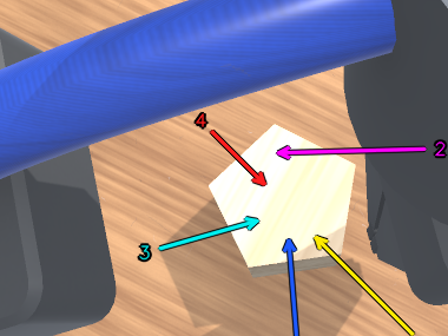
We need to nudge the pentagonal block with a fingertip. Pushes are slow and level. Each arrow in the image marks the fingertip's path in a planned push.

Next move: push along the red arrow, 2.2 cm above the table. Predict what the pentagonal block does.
It slides along with almost no turn.
